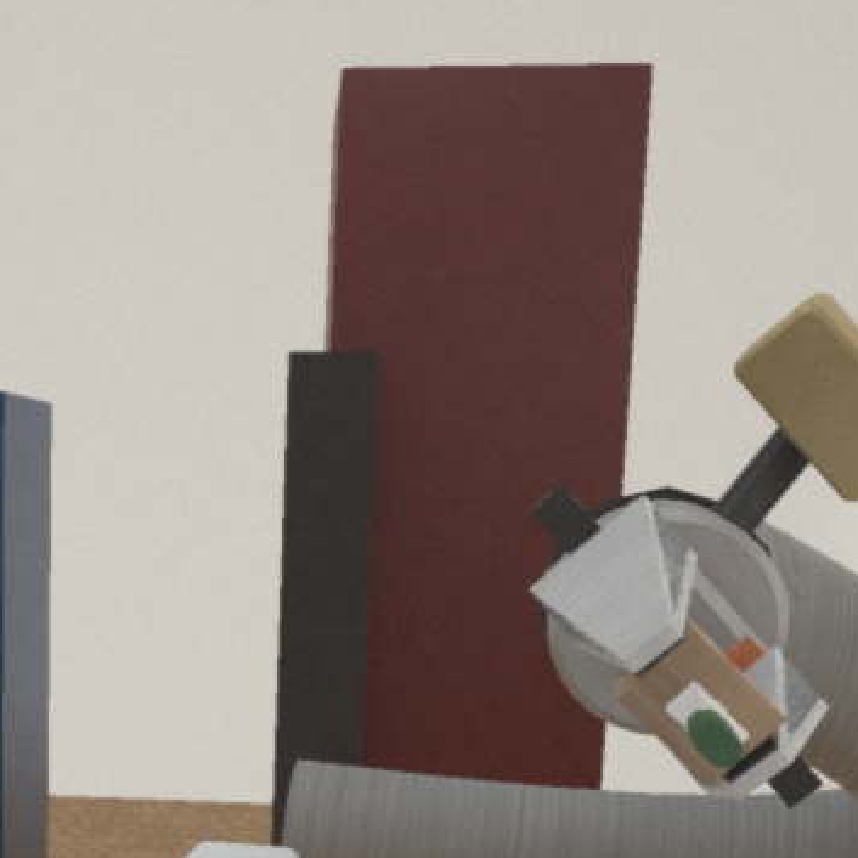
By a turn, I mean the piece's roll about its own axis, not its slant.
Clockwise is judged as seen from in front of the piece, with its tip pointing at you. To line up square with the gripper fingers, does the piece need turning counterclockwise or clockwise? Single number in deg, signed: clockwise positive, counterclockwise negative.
5
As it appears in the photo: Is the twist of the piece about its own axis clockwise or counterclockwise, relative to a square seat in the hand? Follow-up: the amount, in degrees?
counterclockwise, 5°
